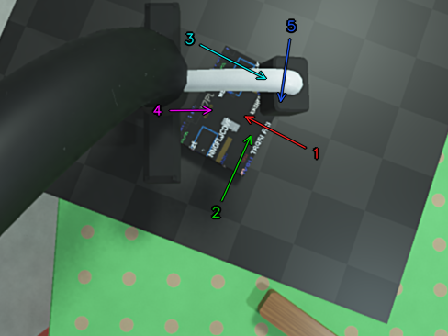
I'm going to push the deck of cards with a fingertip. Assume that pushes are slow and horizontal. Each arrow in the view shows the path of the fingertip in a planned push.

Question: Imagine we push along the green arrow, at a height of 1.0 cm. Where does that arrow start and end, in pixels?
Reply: From [221, 200] to [250, 136]

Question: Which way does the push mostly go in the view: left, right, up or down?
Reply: up

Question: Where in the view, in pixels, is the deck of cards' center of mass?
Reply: [234, 111]

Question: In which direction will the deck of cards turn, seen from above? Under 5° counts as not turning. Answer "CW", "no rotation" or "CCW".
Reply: CCW
